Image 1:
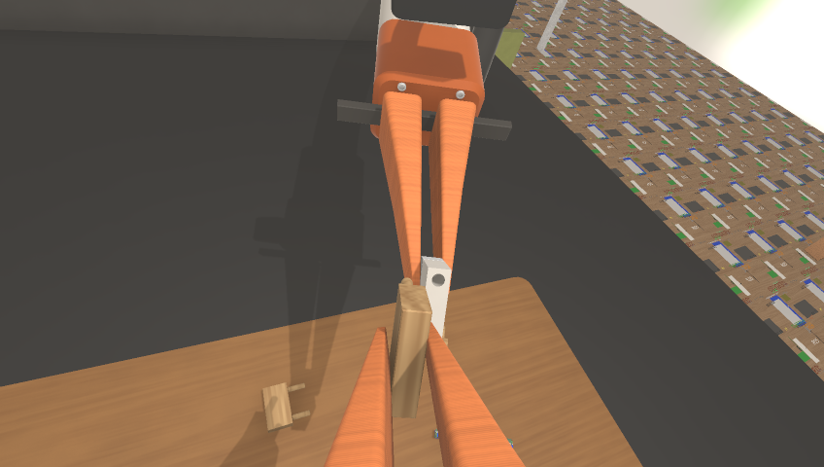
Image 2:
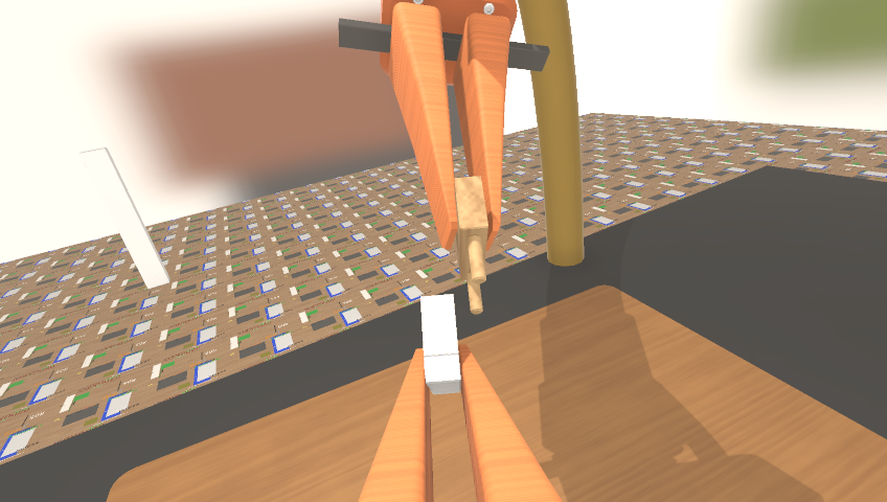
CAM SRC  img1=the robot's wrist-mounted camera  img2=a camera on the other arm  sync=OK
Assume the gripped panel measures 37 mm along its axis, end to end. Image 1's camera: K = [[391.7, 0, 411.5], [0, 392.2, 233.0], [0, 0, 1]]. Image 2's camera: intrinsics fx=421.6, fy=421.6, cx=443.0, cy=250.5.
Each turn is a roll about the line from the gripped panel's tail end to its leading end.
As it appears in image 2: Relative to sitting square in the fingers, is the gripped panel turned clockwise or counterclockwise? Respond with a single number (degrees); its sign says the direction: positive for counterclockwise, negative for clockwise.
12
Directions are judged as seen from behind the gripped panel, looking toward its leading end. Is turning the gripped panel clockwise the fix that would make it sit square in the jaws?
No
